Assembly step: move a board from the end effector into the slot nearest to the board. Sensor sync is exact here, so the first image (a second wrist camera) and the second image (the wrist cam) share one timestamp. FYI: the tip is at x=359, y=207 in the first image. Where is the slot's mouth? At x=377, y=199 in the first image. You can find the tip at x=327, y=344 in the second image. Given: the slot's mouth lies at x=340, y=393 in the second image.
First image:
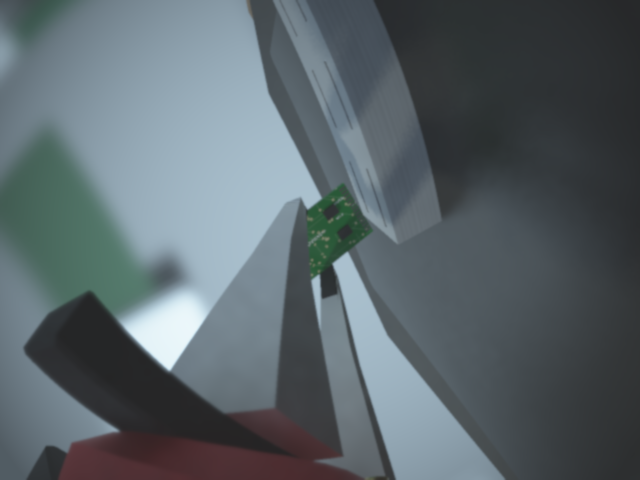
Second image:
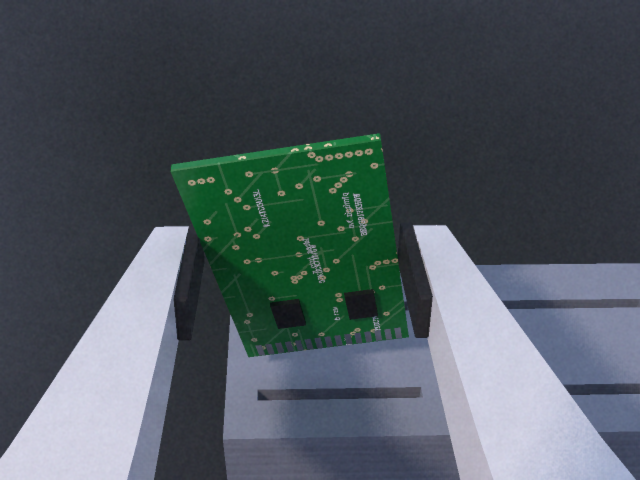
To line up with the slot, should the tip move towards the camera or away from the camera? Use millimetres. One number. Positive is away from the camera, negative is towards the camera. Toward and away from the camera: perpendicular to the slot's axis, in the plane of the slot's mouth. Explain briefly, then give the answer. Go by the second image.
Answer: The second image: tip at x=327, y=344, slot at x=340, y=393
The first image: tip at x=359, y=207, slot at x=377, y=199
Let g be the gap along the axis, d the offset away from the second image's camera, and s the offset to the right in the second image
s ≈ -3.0 mm
In the second image it looks 9.6 mm out along the axis: 0.59 g + 0.81 d + 0.01 s = 9.6
In the first image it looks 10.4 mm out along the axis: 0.96 g + 0.25 d - 0.15 s = 10.4
Solving: g = 9.0 mm, d = 5.4 mm
Answer: -5.4
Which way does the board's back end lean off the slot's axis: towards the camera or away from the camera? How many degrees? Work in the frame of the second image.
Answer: 6° towards
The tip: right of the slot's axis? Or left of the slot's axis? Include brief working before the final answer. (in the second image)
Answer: Tip at x=327, y=344, slot at x=340, y=393
Gap along the axis ≈ 9.0 mm
Pushed straight in, it lands at x=326, y=371
Its miss has a component of 14.4 px left
Scale that way ≈ 4.8 px/mm
Offset = 14.4 / 4.8 = 3.0 mm
Answer: Left
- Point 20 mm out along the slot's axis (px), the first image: x=342, y=216
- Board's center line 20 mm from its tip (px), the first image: x=328, y=231
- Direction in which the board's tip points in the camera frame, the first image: [0.78, -0.62, 0.03]
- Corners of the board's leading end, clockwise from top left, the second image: x=248, y=351, x=408, y=331, x=409, y=337, x=248, y=357
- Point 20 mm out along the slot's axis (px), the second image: x=344, y=330
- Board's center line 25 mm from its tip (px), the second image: x=306, y=267
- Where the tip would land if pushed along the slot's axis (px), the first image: x=373, y=200
